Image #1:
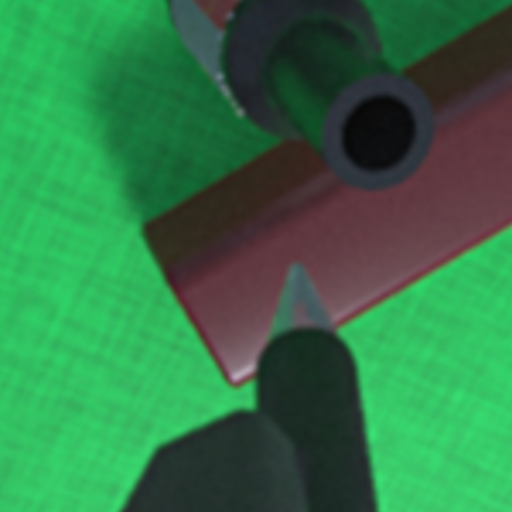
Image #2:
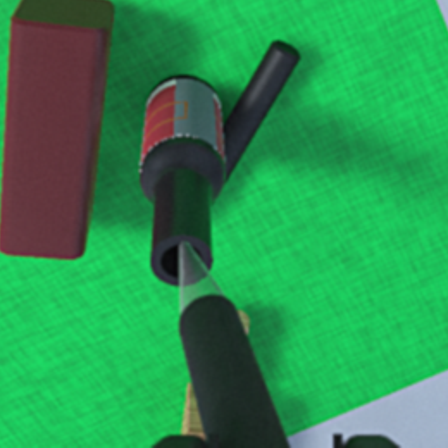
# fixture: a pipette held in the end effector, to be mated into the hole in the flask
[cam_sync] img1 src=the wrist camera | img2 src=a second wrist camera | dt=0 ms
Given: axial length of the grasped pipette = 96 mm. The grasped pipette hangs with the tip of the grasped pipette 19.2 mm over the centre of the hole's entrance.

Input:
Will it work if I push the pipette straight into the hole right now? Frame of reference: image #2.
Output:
Not yet. Tilt the pipette's back end 9° left and 11° away from the camera, pivoting on its tip. Move the pipette 1 mm left and 20 mm away from the camera. Then guide it straight in.
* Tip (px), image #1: (297, 271)
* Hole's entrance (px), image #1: (378, 133)
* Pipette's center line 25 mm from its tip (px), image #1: (304, 352)
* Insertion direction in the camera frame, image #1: [-0.27, -0.52, 0.81]
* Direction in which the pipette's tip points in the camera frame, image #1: [-0.04, -0.52, 0.85]
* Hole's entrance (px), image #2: (181, 261)
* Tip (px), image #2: (184, 245)
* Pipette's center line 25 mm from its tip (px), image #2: (203, 306)
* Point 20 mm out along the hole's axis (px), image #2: (180, 318)
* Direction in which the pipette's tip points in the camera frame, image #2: [-0.25, -0.21, 0.94]
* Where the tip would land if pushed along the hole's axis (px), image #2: (185, 196)
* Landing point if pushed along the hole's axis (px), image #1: (260, 218)
